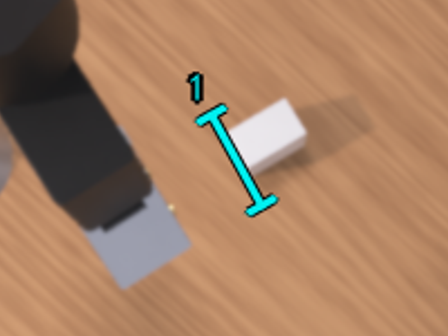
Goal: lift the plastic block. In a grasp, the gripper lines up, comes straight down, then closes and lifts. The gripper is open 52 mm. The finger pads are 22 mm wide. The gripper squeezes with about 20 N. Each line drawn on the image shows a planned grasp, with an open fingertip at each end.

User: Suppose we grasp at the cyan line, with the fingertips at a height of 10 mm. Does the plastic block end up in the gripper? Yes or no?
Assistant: Yes
